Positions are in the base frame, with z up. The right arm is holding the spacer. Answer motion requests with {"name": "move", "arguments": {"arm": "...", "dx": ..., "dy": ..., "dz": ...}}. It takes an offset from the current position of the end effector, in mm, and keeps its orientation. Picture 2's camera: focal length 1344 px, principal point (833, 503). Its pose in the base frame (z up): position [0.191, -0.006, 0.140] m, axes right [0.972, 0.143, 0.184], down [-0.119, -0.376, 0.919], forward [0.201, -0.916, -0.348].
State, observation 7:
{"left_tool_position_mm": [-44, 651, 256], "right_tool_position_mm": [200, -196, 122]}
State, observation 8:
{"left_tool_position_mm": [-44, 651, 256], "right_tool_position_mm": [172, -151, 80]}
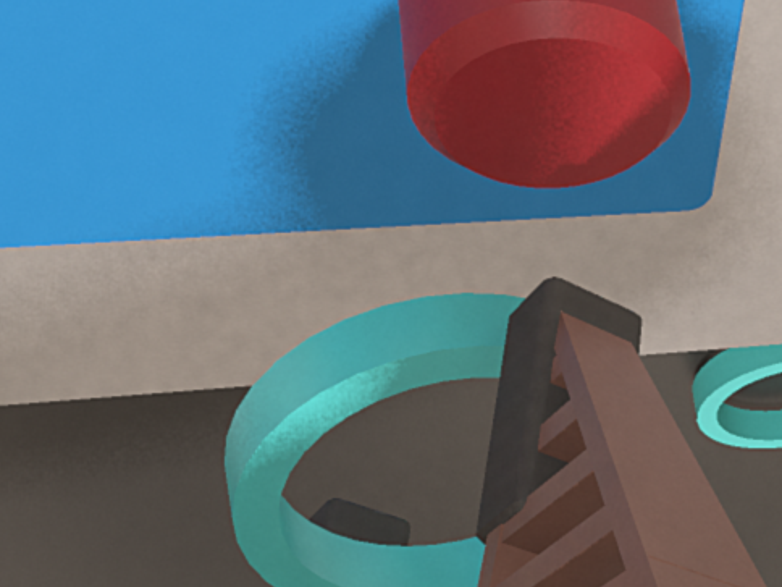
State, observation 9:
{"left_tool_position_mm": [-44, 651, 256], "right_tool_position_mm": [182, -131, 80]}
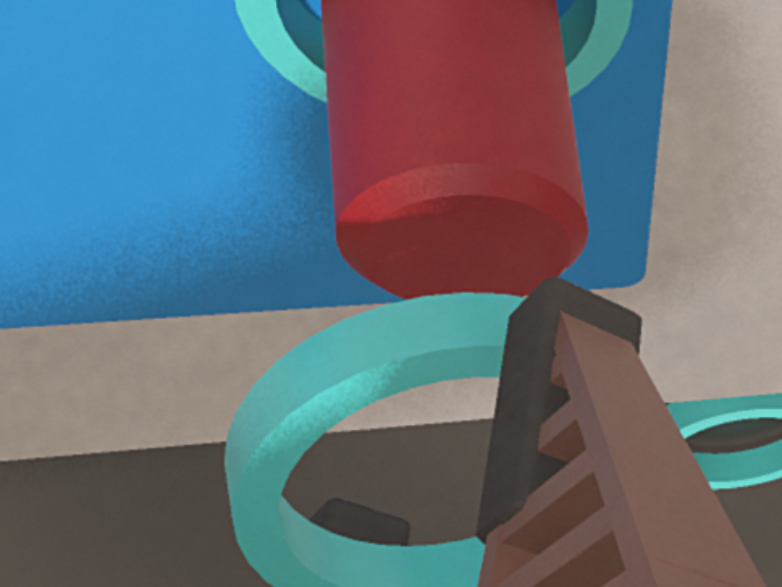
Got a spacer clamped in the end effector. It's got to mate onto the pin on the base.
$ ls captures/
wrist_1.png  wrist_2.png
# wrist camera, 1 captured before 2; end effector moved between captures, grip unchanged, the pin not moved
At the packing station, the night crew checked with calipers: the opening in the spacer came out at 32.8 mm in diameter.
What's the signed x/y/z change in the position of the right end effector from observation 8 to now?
[10, 20, 0]
